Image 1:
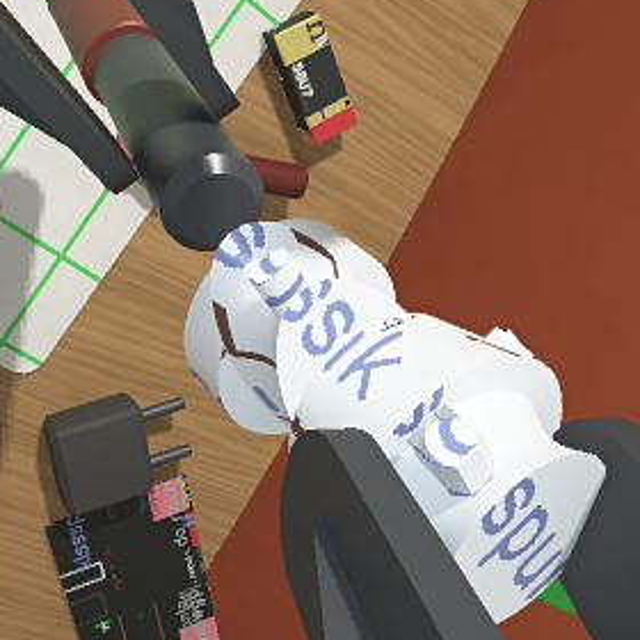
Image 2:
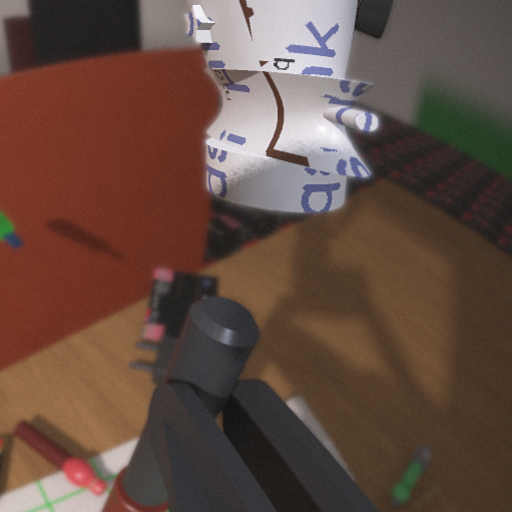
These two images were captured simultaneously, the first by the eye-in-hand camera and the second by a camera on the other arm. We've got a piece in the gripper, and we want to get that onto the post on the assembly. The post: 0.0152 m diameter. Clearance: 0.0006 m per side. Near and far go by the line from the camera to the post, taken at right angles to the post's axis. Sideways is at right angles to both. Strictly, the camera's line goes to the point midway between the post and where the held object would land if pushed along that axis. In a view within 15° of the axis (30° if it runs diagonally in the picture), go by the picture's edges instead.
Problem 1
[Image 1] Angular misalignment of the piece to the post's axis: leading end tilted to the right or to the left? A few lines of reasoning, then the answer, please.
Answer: Leading end at (272, 310)
30 mm back along its center line: (432, 457)
If it were straight, that would be at (362, 473)
The difference has a component of 69.5 px to the right
At about 10.14 px/mm, that's 69.5 / 10.14 = 6.9 mm
Its back end leans asin(6.9 / 30) = 13° that way, so its leading end points to the left
=> left
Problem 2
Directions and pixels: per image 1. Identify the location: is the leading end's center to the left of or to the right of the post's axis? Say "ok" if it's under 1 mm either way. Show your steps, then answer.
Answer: Leading end at (272, 310), post at (216, 210)
Gap along the axis ≈ 26.0 mm
Pushed straight on, it lands at (216, 213)
Its miss has a component of 1.9 px to the left
Scale that way ≈ 7.2 px/mm
Offset = 1.9 / 7.2 = 0.3 mm
=> ok
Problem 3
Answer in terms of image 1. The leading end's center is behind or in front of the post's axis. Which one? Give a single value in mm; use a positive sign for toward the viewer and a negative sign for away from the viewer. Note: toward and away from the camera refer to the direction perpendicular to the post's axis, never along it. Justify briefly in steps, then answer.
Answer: Image 1: leading end at (272, 310), post at (216, 210)
Image 2: leading end at (275, 191), post at (229, 313)
Let g be the gap along the axis, d the offset away from image 1's camera, and s the offset to the right in image 1
s ≈ -0.3 mm
In image 1 it looks 13.5 mm out along the axis: 0.51 g + 0.86 d = 13.5
In image 2 it looks 22.7 mm out along the axis: 0.86 g + 0.42 d - 0.28 s = 22.7
Solving: g = 26.2 mm, d = 0.1 mm
=> -0.1
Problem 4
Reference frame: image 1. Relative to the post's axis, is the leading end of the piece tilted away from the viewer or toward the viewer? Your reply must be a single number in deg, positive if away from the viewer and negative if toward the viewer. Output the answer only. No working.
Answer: -8
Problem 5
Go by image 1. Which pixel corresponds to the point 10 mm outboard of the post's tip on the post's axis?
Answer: (236, 243)
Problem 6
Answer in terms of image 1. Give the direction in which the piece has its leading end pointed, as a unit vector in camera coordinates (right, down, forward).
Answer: [-0.42, -0.54, 0.73]
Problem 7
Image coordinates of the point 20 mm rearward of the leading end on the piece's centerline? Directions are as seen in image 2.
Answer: (276, 74)
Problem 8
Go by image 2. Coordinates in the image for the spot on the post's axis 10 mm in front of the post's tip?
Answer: (246, 270)
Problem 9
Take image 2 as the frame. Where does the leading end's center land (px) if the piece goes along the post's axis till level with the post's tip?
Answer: (229, 311)
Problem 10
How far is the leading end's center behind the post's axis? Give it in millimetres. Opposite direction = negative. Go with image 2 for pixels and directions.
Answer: +0.5
